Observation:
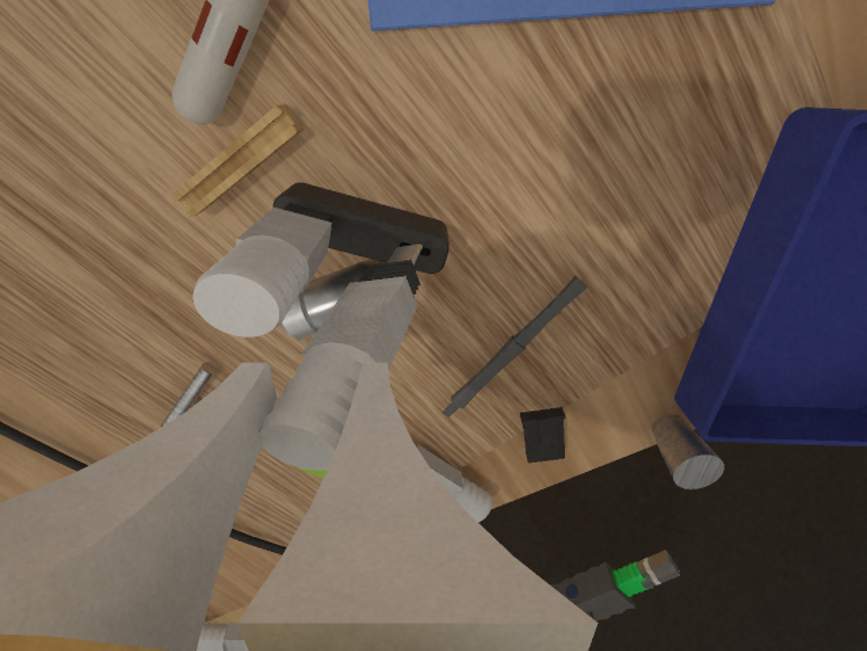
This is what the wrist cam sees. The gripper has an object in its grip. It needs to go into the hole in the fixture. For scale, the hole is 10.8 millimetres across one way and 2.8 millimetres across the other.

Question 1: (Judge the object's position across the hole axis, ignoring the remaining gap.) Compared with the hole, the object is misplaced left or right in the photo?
Left
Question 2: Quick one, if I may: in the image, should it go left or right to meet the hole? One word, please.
right
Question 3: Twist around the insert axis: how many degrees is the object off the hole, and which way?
31°, counterclockwise
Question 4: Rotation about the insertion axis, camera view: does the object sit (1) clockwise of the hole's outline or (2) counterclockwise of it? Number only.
2
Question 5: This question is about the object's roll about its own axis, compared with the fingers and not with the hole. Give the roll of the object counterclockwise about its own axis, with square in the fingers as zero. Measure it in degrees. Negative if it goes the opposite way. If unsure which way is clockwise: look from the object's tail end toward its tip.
17
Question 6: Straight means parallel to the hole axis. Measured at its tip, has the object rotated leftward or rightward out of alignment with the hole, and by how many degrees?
Rightward, 12°
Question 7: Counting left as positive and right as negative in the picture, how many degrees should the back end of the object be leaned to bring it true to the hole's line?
-12°
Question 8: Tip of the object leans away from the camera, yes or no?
No
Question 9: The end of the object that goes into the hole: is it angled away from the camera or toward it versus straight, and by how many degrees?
Toward the camera, 13°
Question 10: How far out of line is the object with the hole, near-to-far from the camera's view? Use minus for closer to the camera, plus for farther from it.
-2 mm
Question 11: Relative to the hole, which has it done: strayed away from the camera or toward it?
toward
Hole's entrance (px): (415, 249)
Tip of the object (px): (409, 247)
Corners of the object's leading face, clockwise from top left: (396, 247), (421, 243), (422, 247), (397, 251)
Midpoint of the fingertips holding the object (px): (319, 384)
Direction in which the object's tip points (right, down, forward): [0.24, -0.64, 0.73]
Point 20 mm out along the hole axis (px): (412, 272)
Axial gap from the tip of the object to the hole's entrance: 6 mm
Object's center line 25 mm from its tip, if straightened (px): (404, 279)
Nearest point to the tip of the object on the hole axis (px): (414, 255)
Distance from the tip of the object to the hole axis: 3 mm
